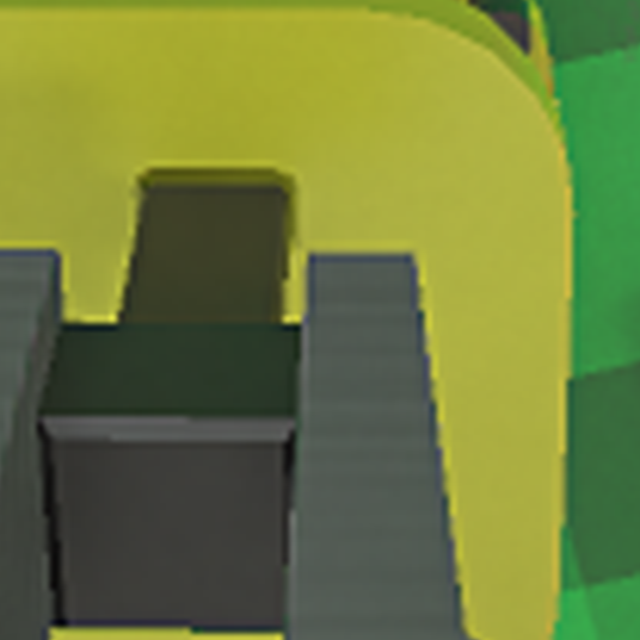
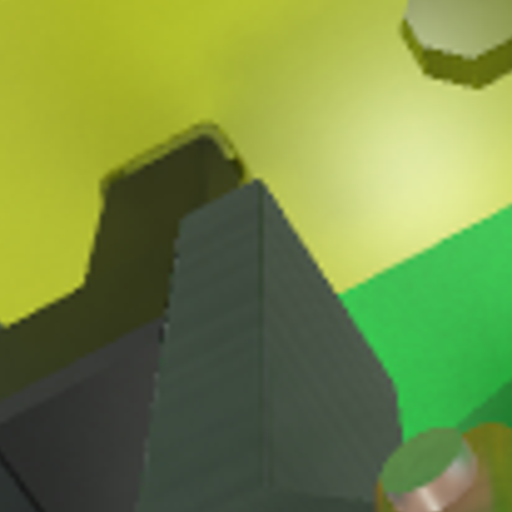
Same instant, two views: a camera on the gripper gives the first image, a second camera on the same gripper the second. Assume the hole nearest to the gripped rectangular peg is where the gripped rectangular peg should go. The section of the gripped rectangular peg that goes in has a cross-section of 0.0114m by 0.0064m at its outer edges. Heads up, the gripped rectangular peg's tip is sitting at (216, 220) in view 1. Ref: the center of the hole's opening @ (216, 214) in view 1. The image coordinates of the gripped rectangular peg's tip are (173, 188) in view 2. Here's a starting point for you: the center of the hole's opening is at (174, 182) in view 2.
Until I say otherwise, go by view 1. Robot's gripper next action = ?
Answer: It's lined up and straight, so slide it straight in.
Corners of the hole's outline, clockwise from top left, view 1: (140, 174), (290, 175), (292, 253), (143, 252)
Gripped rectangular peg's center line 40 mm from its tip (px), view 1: (176, 505)
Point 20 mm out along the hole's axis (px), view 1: (198, 339)
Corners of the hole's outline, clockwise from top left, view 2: (99, 183), (211, 122), (249, 182), (138, 241)
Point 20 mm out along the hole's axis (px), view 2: (157, 290)
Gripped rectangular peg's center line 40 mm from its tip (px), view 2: (131, 434)
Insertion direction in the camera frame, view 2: [0.00, -0.31, 0.95]
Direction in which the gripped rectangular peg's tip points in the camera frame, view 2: [0.00, -0.31, 0.95]
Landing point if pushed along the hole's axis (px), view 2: (173, 183)
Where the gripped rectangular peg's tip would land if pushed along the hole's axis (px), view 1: (217, 214)
